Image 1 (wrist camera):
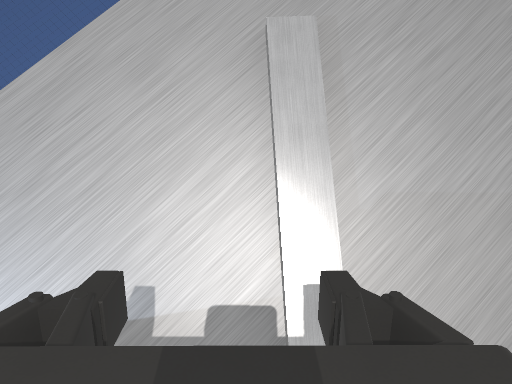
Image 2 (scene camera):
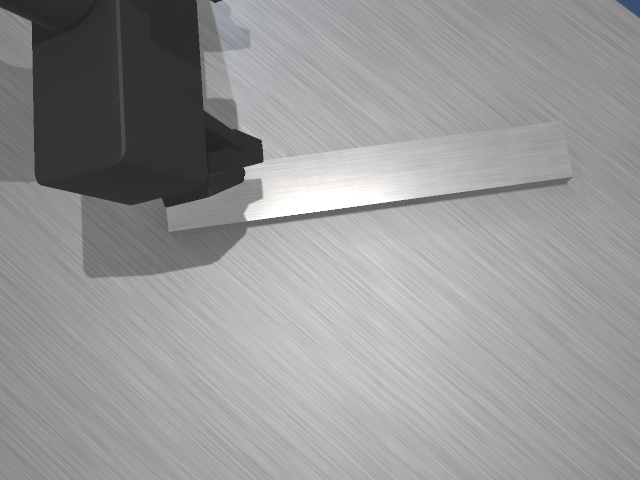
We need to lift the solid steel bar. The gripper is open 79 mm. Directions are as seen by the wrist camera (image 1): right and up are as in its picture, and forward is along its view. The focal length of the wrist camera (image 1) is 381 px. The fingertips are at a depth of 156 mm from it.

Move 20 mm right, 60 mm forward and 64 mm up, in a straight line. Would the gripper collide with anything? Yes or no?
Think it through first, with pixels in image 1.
Path of the gripper's tip: (222, 294) to (267, 153)
Height above the table: 73 mm to 30 mm
Nothing is in the way.
Answer: No

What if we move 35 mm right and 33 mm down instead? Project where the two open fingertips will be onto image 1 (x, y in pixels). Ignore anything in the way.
(212, 376) and (404, 375)

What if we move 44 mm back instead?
(75, 335) and (343, 334)

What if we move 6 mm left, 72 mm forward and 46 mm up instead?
(157, 185) and (289, 186)

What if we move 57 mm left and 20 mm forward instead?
(17, 283) and (189, 283)
